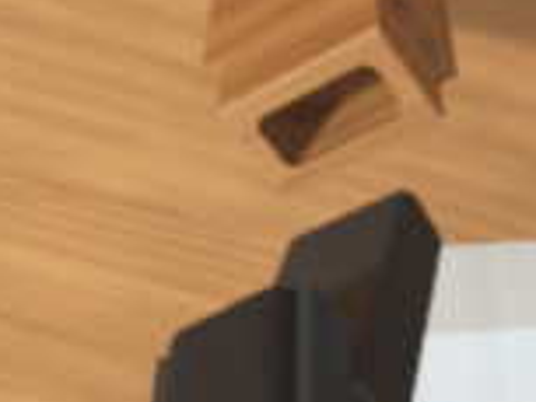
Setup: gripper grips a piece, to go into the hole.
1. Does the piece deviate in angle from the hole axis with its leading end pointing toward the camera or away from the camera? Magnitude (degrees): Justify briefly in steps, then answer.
Leading end at (365, 241)
10 mm back along its center line: (351, 288)
If it were straight, that would be at (368, 304)
The difference has a component of 13.5 px toward the camera
At about 7.14 px/mm, that's 13.5 / 7.14 = 1.9 mm
Its tail end leans asin(1.9 / 10) = 11° that way, so its leading end points away from the camera
So: 11° away

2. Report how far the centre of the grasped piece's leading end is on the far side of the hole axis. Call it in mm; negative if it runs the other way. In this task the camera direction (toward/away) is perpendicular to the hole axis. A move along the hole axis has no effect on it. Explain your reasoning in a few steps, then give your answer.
Leading end at (365, 241), hole at (329, 117)
Gap along the axis ≈ 20.6 mm
Pushed straight in, it lands at (360, 134)
Its miss has a component of 17.0 px away from the camera
Scale that way ≈ 6.35 px/mm
Offset = 17.0 / 6.35 = 2.7 mm
So: 2.7

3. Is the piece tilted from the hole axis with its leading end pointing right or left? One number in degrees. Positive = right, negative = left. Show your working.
Leading end at (365, 241)
10 mm back along its center line: (351, 288)
If it were straight, that would be at (368, 304)
The difference has a component of 16.3 px left
At about 9.19 px/mm, that's 16.3 / 9.19 = 1.8 mm
Its tail end leans asin(1.8 / 10) = 10° that way, so its leading end points right
So: 10

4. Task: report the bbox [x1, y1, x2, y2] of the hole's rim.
[250, 59, 410, 173]
